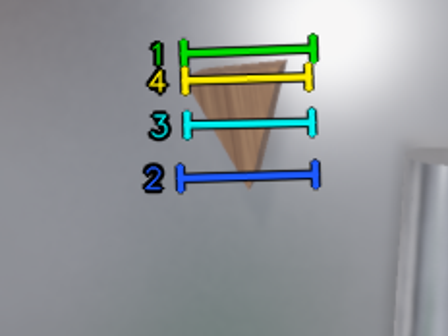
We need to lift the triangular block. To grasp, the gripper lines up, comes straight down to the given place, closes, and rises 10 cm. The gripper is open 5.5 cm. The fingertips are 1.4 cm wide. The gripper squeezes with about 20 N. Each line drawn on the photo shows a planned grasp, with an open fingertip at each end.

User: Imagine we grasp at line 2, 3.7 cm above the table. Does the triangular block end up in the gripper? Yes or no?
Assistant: No
